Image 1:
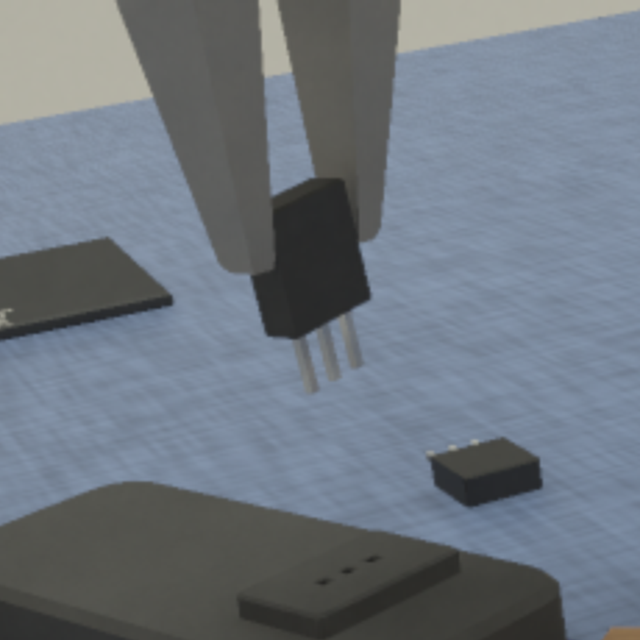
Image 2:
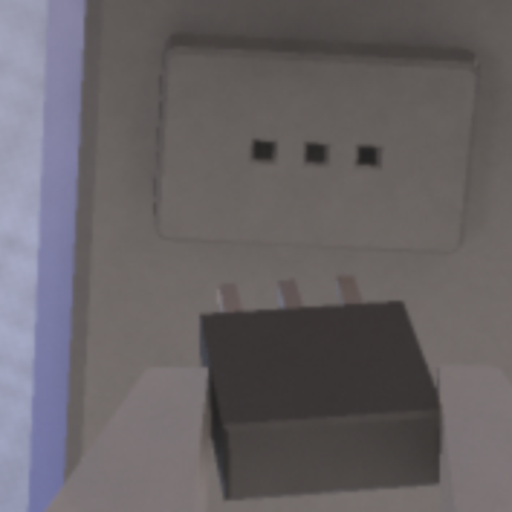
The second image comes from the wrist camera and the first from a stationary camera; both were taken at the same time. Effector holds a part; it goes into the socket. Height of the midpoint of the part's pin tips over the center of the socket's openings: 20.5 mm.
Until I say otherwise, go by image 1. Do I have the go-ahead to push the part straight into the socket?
Not yet. Swing the part's back end 4° right and 3° away from the camera, pivoting on its tip. Roll it 5° clockwise, as seen from its back end. Shift the part 2.2 mm left and 1.7 mm towards the camera. Then push it straight in.

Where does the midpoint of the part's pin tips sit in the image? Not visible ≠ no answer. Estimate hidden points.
[335, 379]

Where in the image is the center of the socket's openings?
[347, 569]

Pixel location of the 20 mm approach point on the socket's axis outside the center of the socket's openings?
[316, 391]

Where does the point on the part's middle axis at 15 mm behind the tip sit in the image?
[300, 241]

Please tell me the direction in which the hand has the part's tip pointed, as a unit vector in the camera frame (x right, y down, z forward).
[0.17, 0.87, 0.47]

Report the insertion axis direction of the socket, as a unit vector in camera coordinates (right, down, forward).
[0.11, 0.91, 0.41]

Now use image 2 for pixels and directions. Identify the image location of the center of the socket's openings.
[316, 154]

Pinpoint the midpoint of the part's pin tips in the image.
[286, 288]

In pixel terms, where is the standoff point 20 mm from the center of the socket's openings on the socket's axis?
[332, 287]

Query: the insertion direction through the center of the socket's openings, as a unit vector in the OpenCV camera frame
[-0.05, -0.36, 0.93]

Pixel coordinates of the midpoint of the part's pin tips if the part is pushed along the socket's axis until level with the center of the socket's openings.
[275, 151]

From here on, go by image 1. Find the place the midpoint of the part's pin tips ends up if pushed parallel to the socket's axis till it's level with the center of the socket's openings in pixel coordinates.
[367, 561]

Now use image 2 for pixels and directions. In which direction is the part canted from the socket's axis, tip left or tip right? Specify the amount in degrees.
left, 5°
